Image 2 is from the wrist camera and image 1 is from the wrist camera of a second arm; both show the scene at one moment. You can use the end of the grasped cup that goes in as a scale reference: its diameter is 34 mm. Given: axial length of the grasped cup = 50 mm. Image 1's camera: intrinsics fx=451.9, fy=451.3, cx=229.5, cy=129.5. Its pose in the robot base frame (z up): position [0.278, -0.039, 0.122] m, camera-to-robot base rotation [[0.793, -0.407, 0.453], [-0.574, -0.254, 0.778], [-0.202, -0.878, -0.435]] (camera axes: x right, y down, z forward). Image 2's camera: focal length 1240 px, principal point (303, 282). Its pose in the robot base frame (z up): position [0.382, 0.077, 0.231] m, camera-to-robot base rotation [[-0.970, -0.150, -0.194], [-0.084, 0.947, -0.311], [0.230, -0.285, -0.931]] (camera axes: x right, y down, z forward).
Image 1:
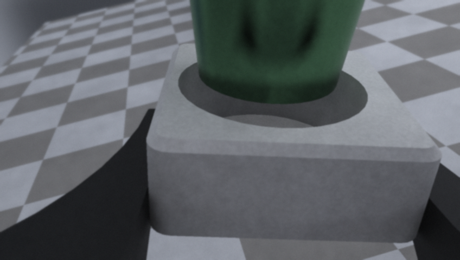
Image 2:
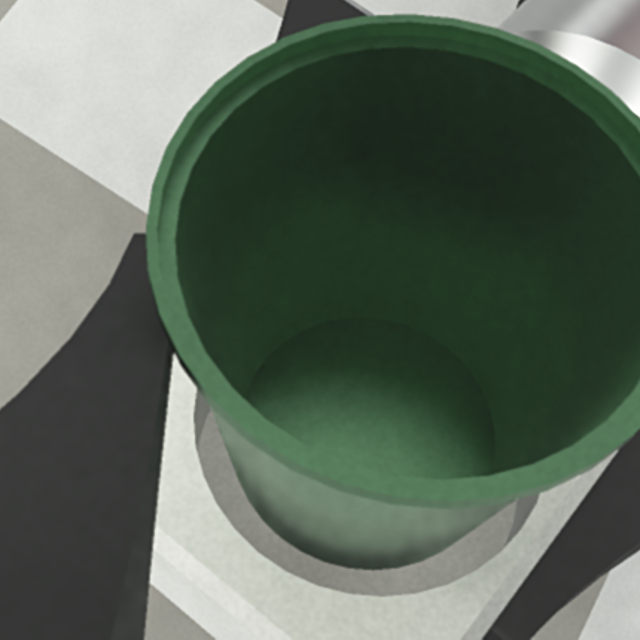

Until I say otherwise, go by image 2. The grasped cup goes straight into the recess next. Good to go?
Yes. It's lined up and straight, so push it straight in.
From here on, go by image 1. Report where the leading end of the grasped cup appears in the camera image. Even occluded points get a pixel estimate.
(267, 74)
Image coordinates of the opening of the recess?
(272, 83)
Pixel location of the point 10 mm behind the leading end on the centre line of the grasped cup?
(271, 35)
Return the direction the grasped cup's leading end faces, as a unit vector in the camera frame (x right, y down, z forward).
[-0.05, 0.88, 0.48]
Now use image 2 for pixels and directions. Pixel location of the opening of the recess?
(373, 417)
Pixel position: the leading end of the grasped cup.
(366, 435)
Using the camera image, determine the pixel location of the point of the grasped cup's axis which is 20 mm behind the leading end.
(386, 369)
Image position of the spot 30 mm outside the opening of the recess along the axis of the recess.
(405, 309)
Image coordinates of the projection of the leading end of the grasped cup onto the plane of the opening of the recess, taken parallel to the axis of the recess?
(365, 438)
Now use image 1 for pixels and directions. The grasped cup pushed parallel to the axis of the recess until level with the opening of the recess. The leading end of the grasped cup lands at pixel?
(266, 78)
